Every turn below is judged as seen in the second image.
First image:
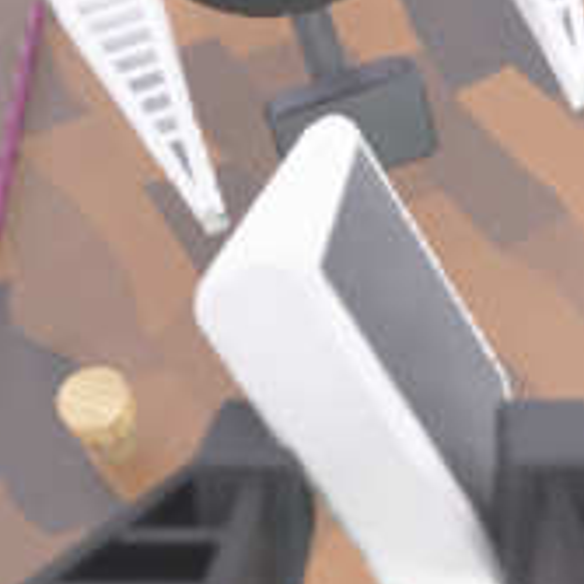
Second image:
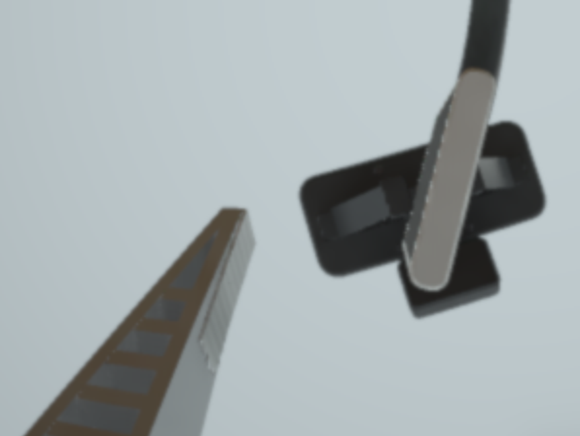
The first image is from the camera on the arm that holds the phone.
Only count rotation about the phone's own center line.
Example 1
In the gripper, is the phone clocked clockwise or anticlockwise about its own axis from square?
Clockwise

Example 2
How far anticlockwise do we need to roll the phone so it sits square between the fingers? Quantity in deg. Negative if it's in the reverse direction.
+31

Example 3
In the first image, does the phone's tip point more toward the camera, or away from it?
Away
